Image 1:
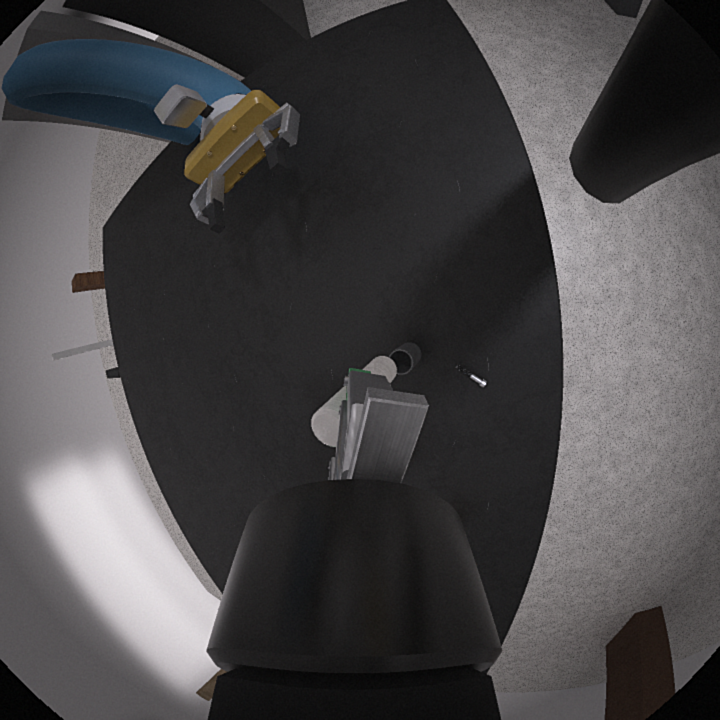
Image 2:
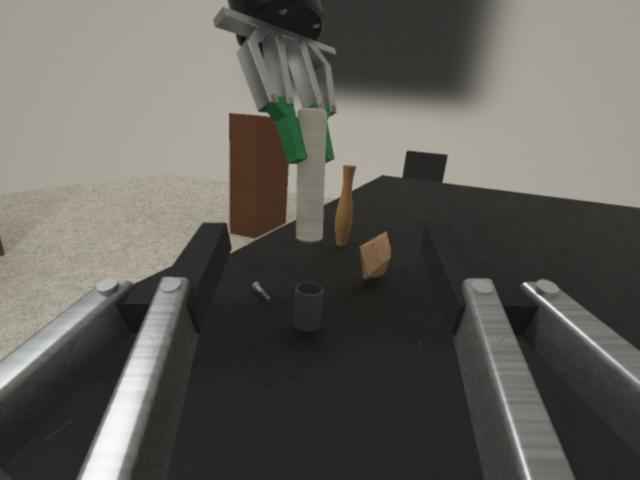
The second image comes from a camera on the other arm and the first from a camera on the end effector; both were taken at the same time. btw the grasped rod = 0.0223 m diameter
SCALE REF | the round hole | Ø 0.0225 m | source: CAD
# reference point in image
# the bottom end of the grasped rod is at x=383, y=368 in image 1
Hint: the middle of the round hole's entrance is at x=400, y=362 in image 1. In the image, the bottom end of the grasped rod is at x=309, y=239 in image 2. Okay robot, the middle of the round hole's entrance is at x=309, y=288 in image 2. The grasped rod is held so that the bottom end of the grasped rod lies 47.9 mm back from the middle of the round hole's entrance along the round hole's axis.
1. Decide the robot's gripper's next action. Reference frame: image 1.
Tilt the grasped rod's rear end 4.5° left, pivoting on its leading end. Shift the grasped rod 0.65 cm down in the image. Then guide it straight in.
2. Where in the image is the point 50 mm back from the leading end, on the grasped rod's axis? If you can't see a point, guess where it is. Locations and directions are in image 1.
x=363, y=391
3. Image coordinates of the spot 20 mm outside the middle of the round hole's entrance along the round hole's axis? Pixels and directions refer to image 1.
x=394, y=367
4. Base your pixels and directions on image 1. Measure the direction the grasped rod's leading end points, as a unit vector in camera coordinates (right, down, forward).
[0.35, -0.25, 0.90]
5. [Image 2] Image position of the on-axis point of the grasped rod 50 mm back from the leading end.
x=310, y=179
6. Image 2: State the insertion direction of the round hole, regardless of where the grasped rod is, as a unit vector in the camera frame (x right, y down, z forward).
[-0.08, 0.94, 0.32]
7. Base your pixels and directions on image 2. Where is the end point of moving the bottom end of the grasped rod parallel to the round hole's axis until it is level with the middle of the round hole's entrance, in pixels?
x=305, y=291
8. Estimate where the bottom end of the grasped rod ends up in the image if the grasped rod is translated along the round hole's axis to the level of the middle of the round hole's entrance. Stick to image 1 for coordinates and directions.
x=400, y=355
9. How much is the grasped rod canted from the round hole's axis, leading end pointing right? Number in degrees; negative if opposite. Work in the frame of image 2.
2.8
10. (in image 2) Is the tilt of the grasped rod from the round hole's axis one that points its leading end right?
yes
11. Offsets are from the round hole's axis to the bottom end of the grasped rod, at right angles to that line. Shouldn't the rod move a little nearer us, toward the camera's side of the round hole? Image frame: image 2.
No
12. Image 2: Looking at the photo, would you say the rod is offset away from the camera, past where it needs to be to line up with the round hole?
No
